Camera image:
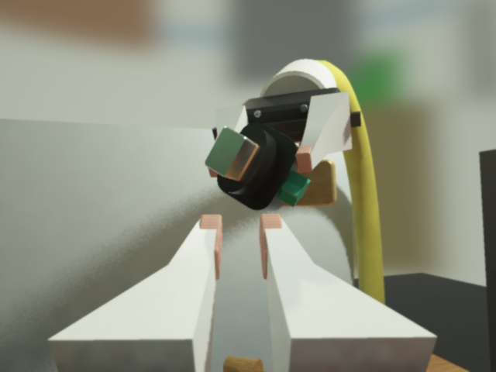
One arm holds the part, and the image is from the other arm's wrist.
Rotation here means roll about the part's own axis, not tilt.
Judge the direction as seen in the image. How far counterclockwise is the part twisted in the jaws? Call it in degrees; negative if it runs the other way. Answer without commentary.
-32
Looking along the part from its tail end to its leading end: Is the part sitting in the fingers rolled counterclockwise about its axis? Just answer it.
Yes
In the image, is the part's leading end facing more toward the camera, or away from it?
Toward
